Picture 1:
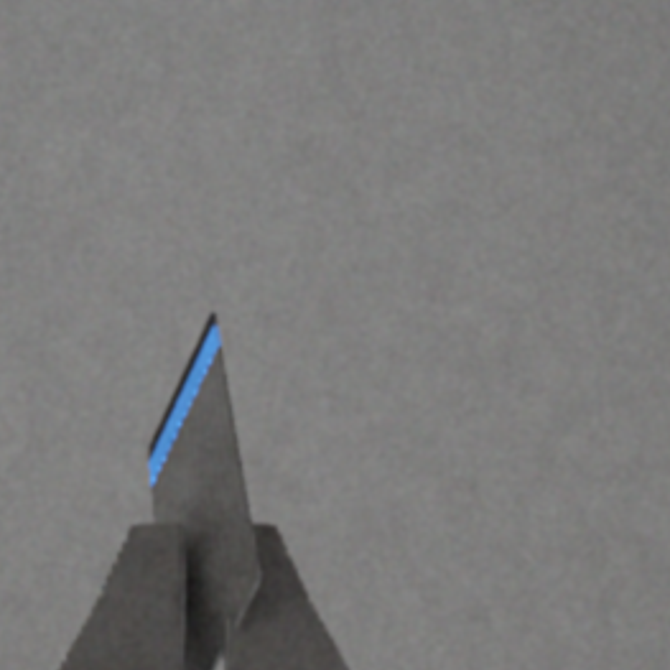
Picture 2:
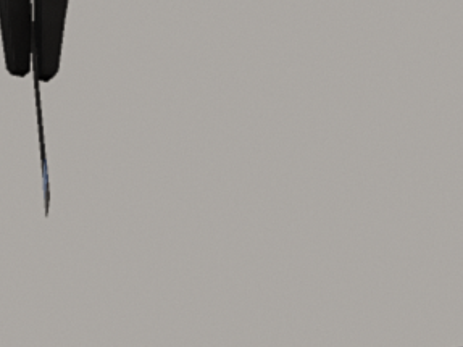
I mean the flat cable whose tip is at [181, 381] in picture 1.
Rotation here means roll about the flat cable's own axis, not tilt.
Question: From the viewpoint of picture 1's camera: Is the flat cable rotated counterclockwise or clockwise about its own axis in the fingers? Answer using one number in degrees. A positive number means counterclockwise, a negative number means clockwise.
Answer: -24
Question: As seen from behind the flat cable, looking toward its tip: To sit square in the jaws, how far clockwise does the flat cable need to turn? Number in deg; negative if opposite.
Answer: -24
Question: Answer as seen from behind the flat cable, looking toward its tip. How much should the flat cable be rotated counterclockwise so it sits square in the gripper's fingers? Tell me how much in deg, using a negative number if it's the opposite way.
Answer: 24
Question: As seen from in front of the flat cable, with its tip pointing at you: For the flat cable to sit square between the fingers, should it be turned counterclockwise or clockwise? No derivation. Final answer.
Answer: Clockwise
